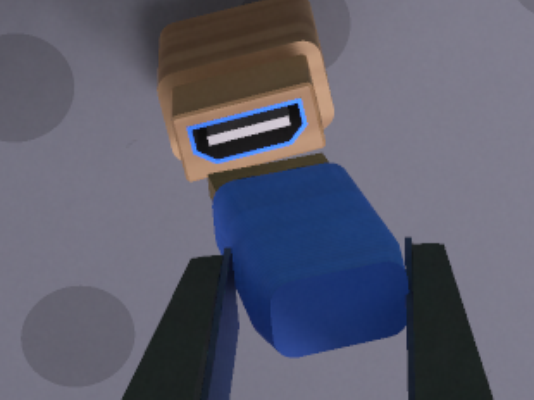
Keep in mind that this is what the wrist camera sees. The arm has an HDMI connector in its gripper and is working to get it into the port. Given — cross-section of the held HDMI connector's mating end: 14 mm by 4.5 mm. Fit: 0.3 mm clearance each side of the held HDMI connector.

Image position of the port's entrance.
[249, 133]

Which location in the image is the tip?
[266, 180]

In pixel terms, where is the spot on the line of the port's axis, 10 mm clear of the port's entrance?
[252, 167]

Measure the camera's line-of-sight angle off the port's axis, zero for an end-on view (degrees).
25

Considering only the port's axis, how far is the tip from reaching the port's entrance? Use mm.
25 mm

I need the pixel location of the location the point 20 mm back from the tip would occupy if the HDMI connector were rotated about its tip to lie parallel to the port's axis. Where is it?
[275, 267]

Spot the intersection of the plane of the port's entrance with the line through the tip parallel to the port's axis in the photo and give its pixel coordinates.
[257, 94]

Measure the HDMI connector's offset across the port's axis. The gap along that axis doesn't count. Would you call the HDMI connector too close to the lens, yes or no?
Yes

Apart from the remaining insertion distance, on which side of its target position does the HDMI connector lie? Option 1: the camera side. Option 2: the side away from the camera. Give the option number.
1

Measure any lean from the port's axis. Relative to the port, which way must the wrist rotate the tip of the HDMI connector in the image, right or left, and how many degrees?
Right, 9 degrees

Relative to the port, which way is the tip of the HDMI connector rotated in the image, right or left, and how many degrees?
Left, 9 degrees

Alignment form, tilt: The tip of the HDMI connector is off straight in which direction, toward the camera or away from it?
The tip is off straight by 6° away from the camera.

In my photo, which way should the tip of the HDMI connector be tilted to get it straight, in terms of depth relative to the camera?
Toward the camera

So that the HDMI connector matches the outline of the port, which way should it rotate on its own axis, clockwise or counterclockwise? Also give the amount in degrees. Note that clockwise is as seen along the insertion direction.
8° counterclockwise

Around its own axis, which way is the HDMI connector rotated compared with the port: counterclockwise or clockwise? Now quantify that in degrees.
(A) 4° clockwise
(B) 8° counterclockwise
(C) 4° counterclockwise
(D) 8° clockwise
D
